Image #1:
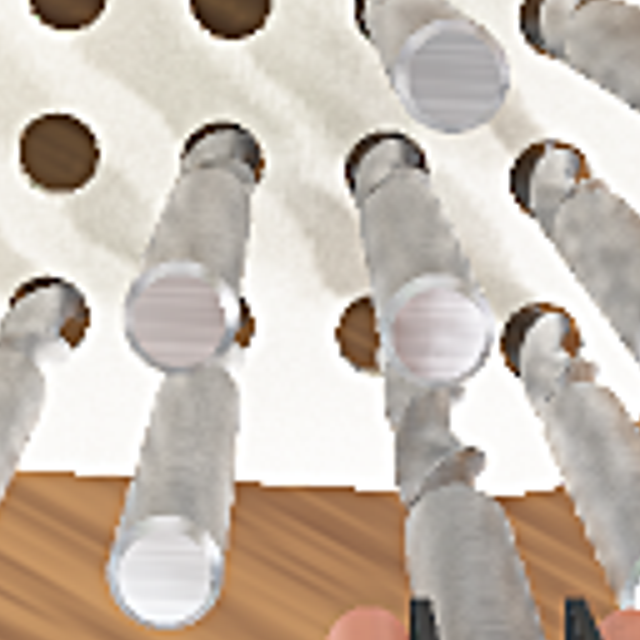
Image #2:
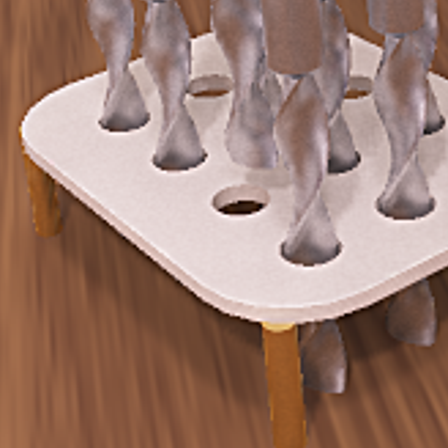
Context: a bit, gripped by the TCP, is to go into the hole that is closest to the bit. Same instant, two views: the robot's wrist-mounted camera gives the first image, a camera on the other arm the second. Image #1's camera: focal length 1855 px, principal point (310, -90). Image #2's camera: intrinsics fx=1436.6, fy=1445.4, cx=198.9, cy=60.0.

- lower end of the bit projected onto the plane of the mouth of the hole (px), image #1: (408, 328)
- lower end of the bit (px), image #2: (254, 161)
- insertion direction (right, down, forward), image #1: [-0.01, -0.01, 1.00]
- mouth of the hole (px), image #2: (241, 199)
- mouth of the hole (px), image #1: (377, 335)
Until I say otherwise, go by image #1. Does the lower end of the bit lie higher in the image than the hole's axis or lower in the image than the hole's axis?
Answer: higher
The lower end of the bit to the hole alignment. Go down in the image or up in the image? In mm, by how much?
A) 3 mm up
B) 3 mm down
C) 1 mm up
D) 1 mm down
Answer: D
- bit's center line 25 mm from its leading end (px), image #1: (429, 415)
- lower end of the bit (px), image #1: (412, 345)
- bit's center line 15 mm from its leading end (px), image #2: (244, 75)
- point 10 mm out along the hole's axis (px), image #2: (235, 144)
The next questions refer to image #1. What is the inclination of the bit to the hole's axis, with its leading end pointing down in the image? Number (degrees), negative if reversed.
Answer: -1
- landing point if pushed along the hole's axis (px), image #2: (258, 205)
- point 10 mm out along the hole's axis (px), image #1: (381, 358)
